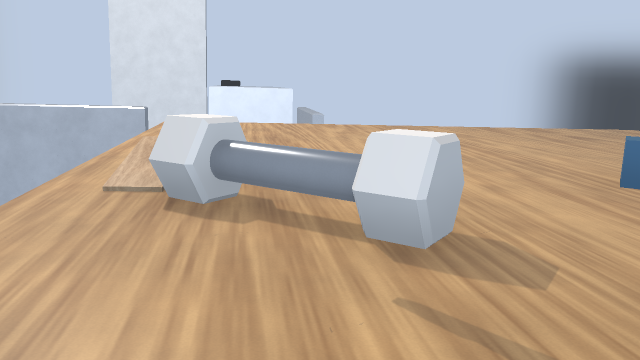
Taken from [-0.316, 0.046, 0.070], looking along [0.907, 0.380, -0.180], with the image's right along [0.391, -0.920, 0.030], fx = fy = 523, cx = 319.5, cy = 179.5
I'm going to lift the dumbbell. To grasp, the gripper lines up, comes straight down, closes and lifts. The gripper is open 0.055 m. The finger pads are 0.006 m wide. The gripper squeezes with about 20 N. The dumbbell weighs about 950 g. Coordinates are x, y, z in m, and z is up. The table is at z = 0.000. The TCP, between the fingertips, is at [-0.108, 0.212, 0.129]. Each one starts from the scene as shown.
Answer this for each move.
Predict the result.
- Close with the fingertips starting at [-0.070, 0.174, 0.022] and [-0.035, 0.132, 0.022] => A finger hits the dumbbell on the way in.
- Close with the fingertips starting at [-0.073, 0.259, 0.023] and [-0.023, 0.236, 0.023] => It slips out as the fingers close.
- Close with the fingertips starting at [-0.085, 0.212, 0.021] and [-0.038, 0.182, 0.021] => It swings in the fingers, since they grip too far from its center of mass.
